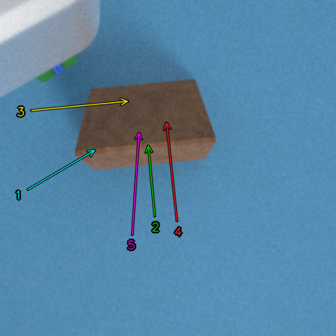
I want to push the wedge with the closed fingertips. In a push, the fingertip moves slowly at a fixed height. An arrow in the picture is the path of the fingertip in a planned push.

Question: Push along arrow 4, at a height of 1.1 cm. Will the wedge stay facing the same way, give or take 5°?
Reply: No
